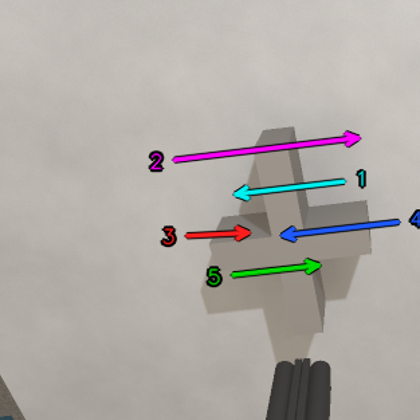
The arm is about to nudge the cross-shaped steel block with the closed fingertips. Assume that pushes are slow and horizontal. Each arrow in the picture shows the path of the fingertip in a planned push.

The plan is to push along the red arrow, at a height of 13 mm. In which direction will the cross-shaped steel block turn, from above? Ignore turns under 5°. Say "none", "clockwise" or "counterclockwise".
none
